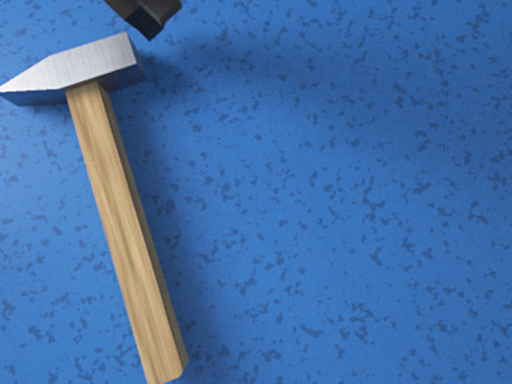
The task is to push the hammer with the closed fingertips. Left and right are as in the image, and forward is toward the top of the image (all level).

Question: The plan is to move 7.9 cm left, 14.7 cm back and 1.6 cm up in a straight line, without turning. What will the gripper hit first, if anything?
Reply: The hammer
